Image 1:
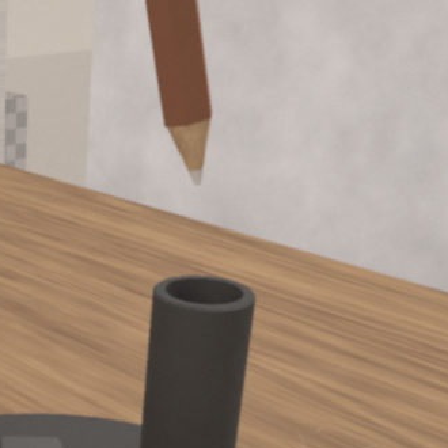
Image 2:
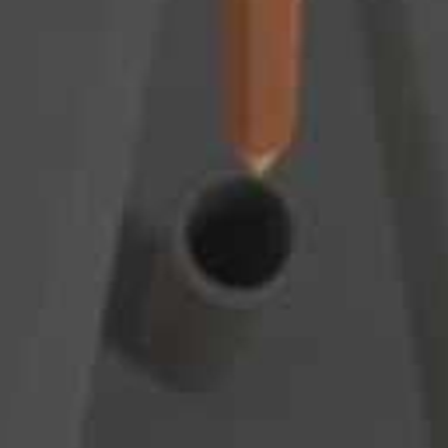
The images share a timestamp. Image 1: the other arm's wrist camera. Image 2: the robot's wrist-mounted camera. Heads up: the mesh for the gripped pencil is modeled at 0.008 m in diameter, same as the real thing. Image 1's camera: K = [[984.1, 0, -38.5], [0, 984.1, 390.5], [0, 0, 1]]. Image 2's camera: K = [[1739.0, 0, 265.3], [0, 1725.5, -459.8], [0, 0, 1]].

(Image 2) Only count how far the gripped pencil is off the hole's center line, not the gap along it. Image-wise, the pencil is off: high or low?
High
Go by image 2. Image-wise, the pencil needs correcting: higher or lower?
Lower
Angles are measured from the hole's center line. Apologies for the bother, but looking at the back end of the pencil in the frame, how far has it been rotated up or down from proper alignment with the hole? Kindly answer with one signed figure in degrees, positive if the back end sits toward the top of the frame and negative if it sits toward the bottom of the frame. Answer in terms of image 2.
+12°
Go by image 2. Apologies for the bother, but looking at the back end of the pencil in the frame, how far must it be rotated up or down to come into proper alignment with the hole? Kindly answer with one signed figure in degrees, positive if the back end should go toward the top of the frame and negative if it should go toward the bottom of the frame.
-12°
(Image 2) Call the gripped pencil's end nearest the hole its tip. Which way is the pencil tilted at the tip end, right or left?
Right
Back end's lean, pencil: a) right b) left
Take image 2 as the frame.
b
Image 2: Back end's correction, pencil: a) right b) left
a
